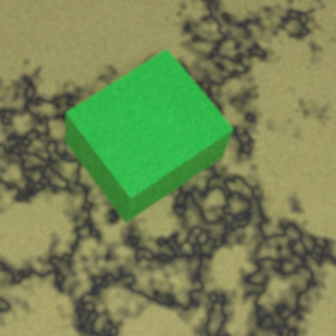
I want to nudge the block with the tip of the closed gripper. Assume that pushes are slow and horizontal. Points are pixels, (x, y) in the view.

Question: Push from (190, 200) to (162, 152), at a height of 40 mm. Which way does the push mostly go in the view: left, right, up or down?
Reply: up

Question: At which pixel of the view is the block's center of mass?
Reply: (146, 135)

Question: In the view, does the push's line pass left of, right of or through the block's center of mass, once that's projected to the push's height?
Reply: Through it

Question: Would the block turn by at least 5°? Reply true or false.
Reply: false
